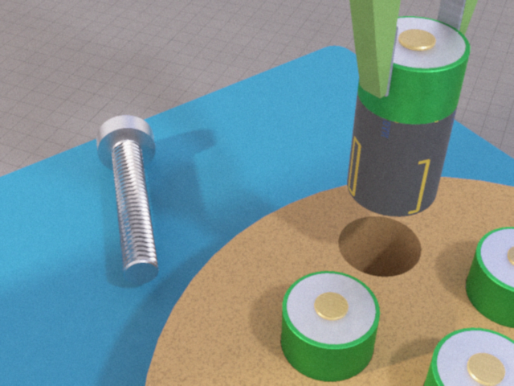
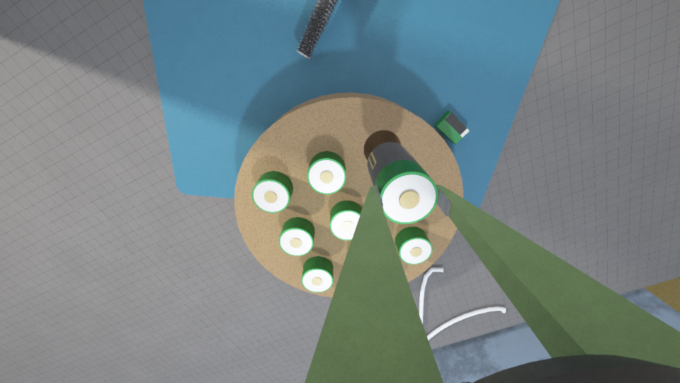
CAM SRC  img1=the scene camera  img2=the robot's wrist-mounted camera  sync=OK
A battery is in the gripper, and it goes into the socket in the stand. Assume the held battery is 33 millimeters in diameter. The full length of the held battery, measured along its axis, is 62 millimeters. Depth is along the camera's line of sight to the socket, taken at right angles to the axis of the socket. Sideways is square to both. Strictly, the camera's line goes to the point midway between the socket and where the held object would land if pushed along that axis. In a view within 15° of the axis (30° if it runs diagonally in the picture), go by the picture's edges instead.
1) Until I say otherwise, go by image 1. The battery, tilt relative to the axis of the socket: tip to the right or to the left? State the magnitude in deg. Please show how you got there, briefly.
Tip at (391, 186)
50 mm back along its center line: (411, 71)
If it were straight, that would be at (411, 71)
The difference has a component of 0.0 px to the left
At about 3.16 px/mm, that's 0.0 / 3.16 = 0.0 mm
Its back end leans asin(0.0 / 50) = 0° that way
=> 0 degrees
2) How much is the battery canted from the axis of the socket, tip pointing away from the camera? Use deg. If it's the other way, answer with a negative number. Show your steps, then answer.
Tip at (391, 186)
50 mm back along its center line: (411, 71)
If it were straight, that would be at (411, 71)
The difference has a component of 0.0 px further from the camera
At about 1.7 px/mm, that's 0.0 / 1.7 = 0.0 mm
Its back end leans asin(0.0 / 50) = 0° that way
=> 0
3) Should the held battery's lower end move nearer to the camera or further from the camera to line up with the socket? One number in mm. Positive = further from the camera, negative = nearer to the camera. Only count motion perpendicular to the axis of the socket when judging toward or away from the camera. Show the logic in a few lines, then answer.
Image 1: tip at (391, 186), socket at (379, 245)
Image 2: tip at (388, 162), socket at (382, 148)
Let g be the gap along the axis, d the offset away from image 1's camera, and s the offset to the right in image 1
s ≈ 0.6 mm
In image 1 it looks 22.2 mm out along the axis: 0.69 g + 0.72 d = 22.2
In image 2 it looks -1.2 mm across the axis (right is positive): 1.0 d + 0.03 s = -1.2
Solving: g = 33.4 mm, d = -1.2 mm
=> 1.2
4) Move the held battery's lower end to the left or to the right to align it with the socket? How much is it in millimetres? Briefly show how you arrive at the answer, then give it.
Tip at (391, 186), socket at (379, 245)
Gap along the axis ≈ 33.4 mm
Pushed straight in, it lands at (380, 247)
Its miss has a component of 1.5 px to the right
Scale that way ≈ 2.52 px/mm
Offset = 1.5 / 2.52 = 0.6 mm
=> left, 0.6 mm
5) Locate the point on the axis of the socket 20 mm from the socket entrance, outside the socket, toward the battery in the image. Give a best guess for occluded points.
(385, 209)
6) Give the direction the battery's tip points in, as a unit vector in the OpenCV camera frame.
[0.00, 0.73, 0.68]
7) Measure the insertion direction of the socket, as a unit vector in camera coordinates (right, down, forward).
[0.00, 0.73, 0.68]
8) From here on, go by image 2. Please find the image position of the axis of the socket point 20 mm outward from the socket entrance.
(386, 156)
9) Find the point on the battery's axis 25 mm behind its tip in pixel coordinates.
(395, 175)
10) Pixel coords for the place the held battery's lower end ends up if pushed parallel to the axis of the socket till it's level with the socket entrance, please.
(381, 150)
